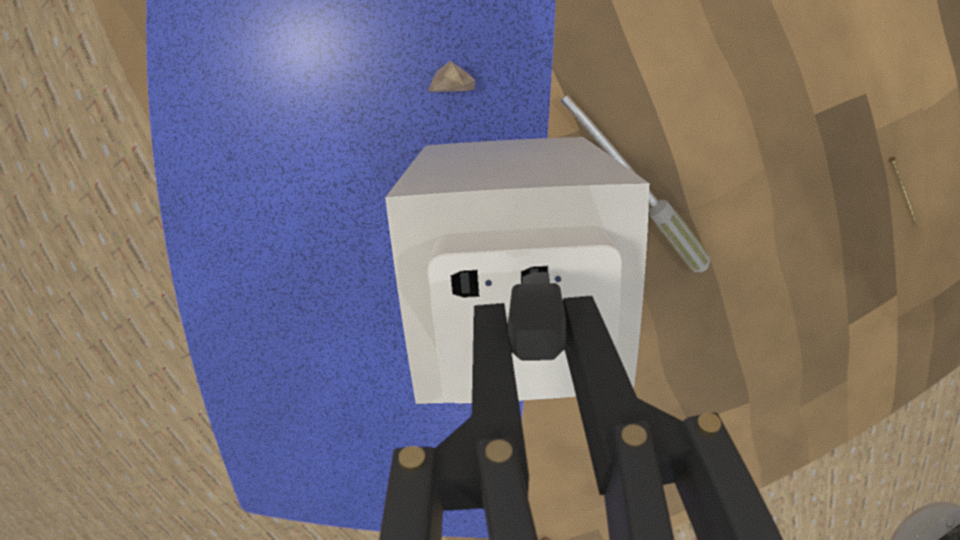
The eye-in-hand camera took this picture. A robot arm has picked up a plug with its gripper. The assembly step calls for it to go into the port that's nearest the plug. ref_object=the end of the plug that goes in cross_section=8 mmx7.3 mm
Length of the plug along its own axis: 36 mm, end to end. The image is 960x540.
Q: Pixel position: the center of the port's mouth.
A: (534, 280)

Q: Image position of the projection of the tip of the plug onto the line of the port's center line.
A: (536, 288)

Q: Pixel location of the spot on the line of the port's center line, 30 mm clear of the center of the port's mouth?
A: (546, 331)

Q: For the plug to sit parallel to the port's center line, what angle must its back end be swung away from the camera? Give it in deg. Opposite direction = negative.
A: 5.5

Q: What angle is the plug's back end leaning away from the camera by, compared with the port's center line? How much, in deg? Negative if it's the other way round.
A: -5.5

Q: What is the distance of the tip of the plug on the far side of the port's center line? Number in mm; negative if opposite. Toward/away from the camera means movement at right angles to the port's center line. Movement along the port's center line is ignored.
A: -0.8

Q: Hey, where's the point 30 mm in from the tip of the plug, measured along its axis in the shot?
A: (536, 332)

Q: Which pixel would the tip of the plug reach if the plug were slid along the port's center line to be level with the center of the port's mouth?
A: (534, 277)

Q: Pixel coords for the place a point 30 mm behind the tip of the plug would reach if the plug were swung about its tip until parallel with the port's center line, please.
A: (548, 341)

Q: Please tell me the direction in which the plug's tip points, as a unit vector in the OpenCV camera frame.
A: [0.10, -0.32, 0.94]

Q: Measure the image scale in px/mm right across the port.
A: 3.5
